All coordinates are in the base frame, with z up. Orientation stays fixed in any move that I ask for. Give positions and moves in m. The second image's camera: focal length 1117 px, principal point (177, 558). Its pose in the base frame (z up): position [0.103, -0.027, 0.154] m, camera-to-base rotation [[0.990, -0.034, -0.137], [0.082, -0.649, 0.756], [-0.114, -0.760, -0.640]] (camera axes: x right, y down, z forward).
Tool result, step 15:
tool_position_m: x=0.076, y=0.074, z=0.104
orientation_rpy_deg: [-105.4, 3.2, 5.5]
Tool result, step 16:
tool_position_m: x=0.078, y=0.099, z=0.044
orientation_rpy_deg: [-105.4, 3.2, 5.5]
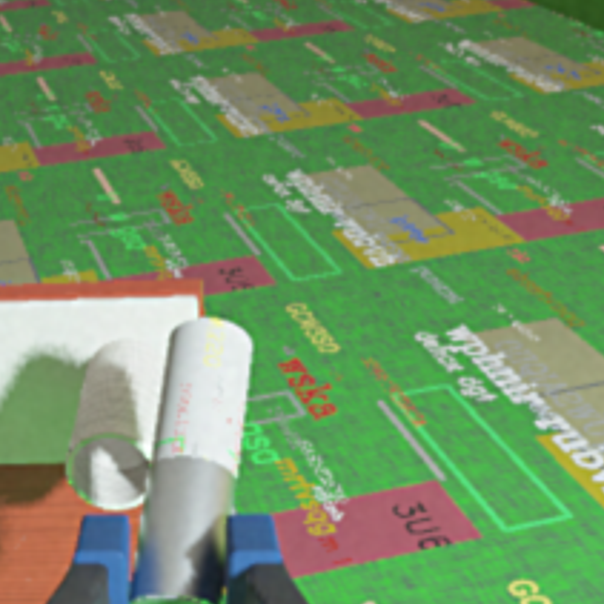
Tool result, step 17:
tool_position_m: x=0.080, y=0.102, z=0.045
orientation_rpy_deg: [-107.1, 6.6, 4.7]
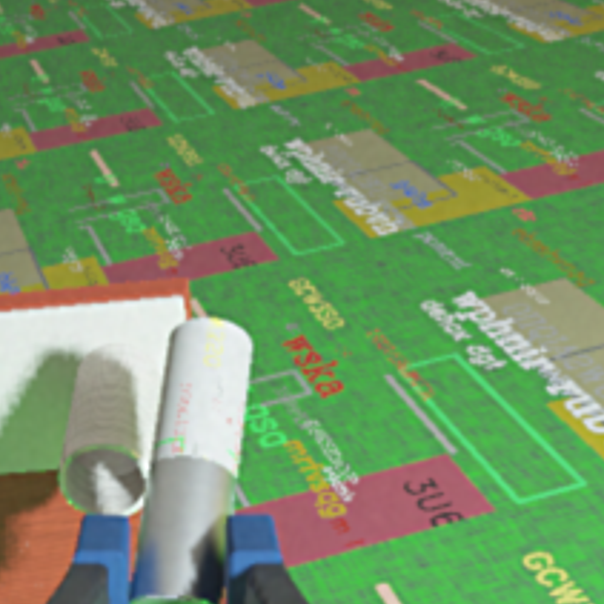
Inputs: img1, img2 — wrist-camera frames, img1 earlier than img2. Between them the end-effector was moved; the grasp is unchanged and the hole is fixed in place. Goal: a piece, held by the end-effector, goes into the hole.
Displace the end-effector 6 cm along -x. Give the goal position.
x=0.020, y=0.102, z=0.045
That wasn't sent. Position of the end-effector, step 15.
x=0.076, y=0.074, z=0.104
